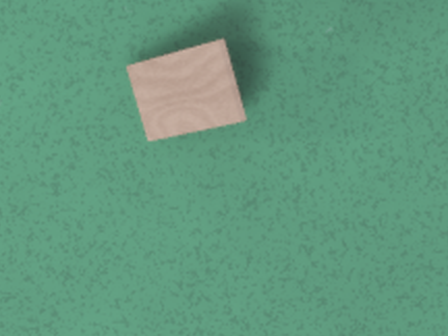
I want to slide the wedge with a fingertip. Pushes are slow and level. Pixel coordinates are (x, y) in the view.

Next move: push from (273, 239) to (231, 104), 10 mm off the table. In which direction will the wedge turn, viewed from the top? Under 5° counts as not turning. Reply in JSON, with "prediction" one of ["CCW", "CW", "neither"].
{"prediction": "CCW"}
